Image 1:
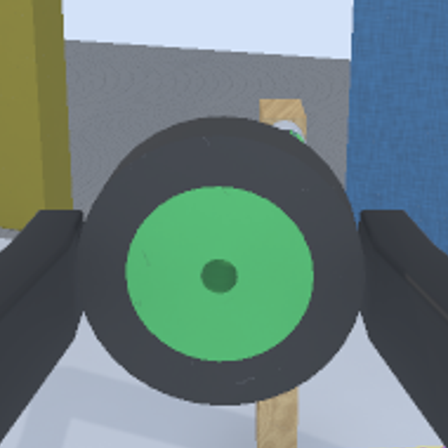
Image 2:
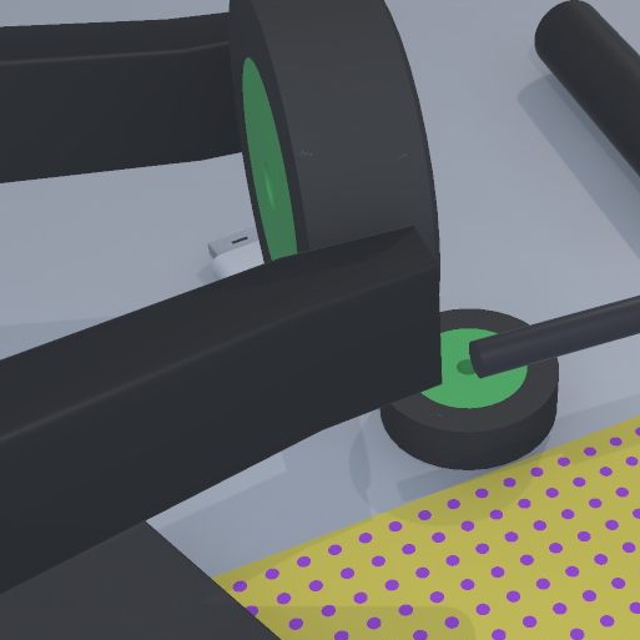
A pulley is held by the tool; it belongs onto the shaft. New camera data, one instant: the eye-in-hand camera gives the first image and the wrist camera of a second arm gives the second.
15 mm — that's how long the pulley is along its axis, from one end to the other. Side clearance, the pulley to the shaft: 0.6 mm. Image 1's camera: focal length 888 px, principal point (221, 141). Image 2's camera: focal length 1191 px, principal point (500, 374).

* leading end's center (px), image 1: (224, 244)
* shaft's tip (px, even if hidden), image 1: (327, 321)
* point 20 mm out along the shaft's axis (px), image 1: (340, 376)
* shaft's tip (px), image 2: (476, 359)
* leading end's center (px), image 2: (384, 168)
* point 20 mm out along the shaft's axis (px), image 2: (327, 401)
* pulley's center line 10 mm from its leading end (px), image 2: (308, 179)
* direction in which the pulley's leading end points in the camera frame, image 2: [0.94, -0.20, 0.28]
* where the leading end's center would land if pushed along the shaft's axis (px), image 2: (416, 160)
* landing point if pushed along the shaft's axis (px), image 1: (223, 234)
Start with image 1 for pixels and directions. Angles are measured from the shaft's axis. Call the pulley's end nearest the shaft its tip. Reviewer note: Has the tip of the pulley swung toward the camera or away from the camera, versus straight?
The tip has swung 2.6° away from the camera.
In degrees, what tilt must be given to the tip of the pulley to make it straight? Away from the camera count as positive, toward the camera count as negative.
-2.6°
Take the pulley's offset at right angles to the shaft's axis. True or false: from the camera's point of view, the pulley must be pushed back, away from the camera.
True
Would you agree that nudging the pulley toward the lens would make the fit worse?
Yes
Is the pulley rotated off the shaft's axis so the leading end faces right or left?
right
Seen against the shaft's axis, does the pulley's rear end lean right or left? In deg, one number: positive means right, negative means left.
-2.9
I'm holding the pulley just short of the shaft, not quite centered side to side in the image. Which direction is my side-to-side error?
Leftward.
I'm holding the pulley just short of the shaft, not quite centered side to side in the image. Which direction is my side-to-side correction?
Rightward.
